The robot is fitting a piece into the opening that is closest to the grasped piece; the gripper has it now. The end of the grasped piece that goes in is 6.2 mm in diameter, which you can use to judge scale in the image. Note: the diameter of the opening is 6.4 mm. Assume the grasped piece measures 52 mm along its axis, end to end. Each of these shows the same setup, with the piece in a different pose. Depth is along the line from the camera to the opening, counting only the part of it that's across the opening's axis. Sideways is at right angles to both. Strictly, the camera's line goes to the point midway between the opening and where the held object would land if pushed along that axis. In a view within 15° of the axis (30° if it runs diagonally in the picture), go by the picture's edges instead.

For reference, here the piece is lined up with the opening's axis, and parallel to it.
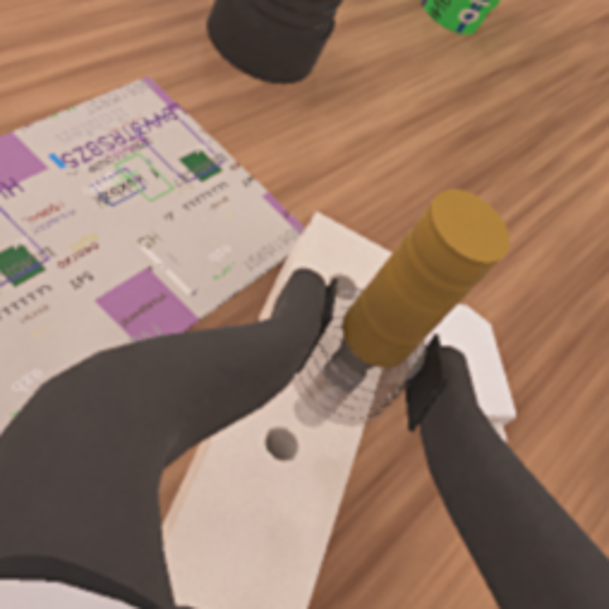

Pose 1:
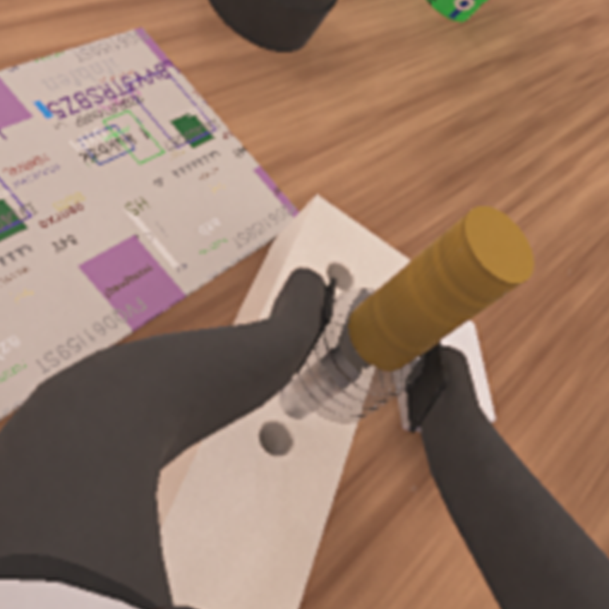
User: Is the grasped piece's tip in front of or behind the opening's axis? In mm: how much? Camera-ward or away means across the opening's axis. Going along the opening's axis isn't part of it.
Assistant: 2 mm behind
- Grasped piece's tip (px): [294, 402]
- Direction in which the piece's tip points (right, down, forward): [-0.55, 0.46, 0.69]

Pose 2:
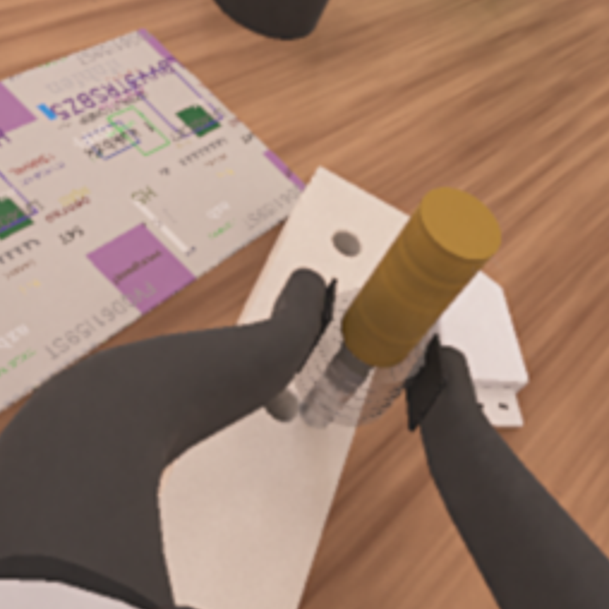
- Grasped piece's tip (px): [315, 412]
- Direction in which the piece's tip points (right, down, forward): [-0.39, 0.54, 0.74]

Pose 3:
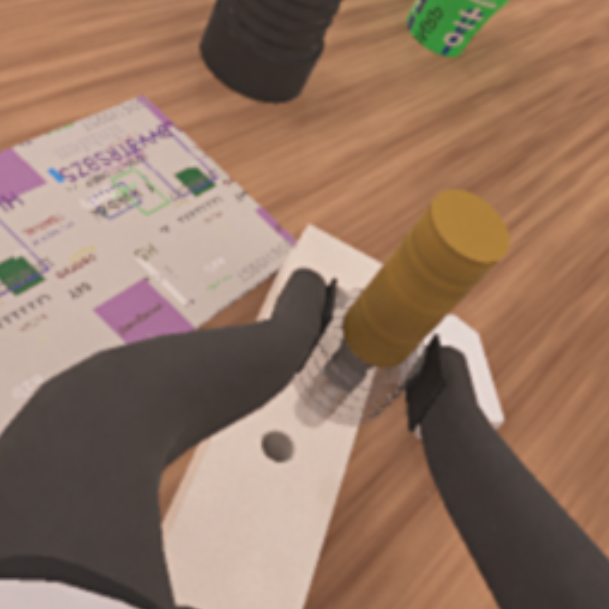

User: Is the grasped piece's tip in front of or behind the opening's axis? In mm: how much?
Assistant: 2 mm in front
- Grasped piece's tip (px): [310, 411]
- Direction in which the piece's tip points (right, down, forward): [-0.43, 0.53, 0.73]

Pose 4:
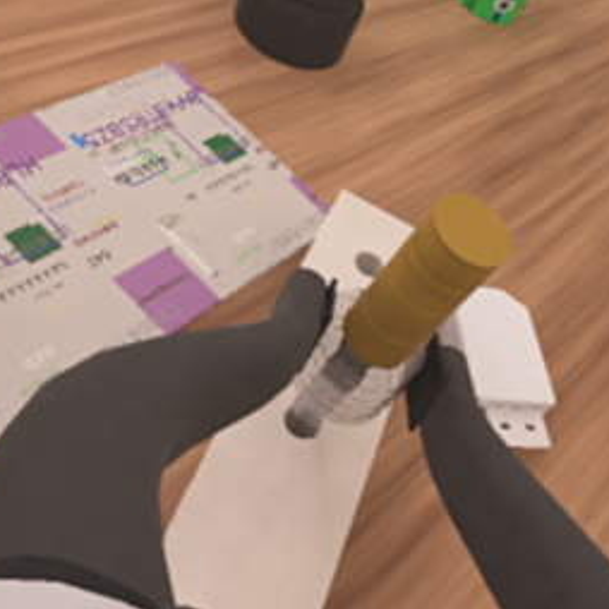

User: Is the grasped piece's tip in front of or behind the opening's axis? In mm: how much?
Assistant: 1 mm behind
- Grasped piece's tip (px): [309, 409]
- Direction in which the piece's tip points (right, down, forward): [-0.44, 0.52, 0.73]

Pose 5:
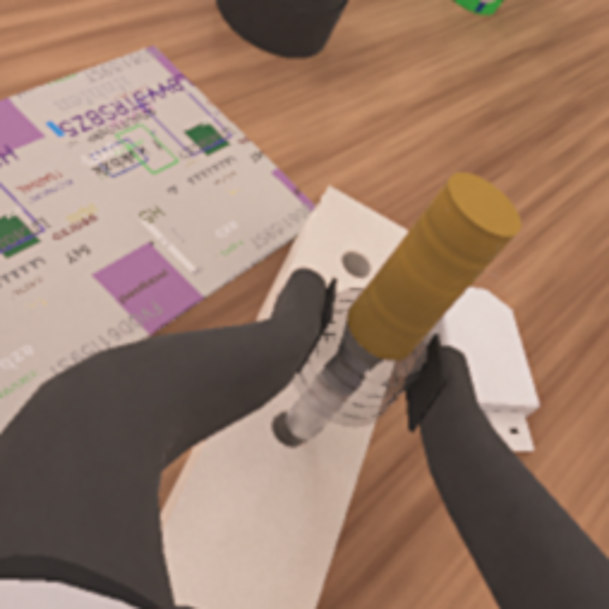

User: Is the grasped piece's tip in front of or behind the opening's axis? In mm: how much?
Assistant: 1 mm behind
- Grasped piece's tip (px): [302, 423]
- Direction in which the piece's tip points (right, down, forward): [-0.50, 0.62, 0.60]

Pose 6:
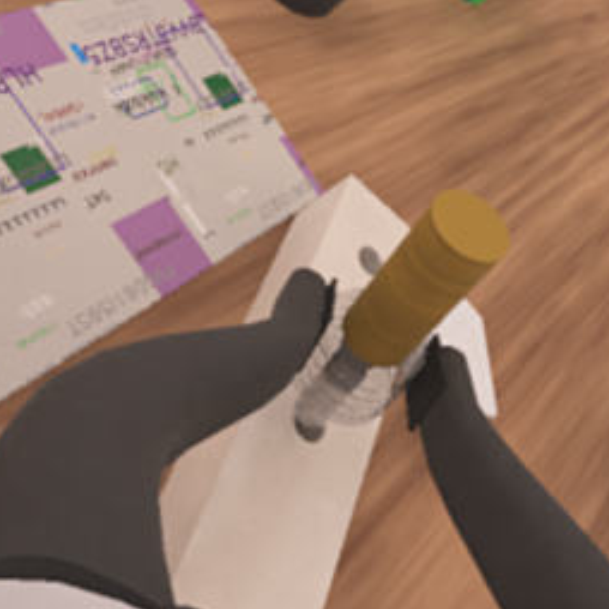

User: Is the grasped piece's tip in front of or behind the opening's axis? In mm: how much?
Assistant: 1 mm in front
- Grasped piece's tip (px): [310, 411]
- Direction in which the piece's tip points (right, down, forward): [-0.43, 0.53, 0.73]

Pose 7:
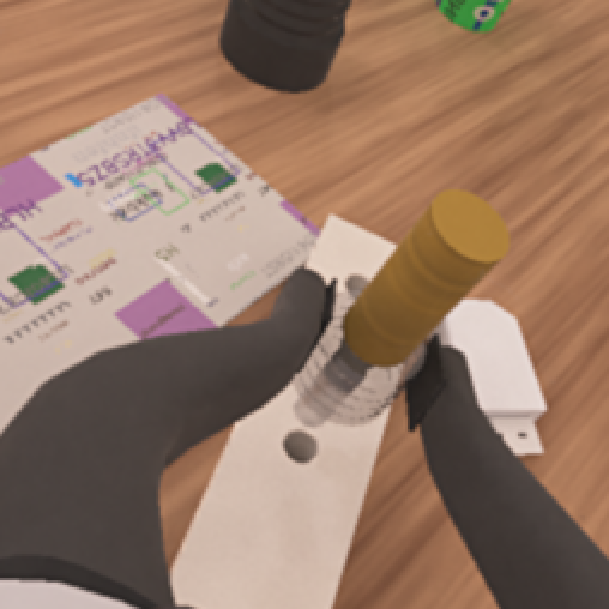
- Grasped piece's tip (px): [310, 411]
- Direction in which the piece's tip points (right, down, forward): [-0.43, 0.53, 0.73]
